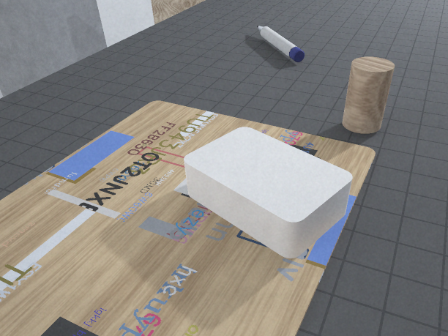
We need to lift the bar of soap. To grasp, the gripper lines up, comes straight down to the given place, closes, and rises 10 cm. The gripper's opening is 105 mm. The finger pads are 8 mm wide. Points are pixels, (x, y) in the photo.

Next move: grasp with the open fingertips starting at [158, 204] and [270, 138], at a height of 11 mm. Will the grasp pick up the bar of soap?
Yes
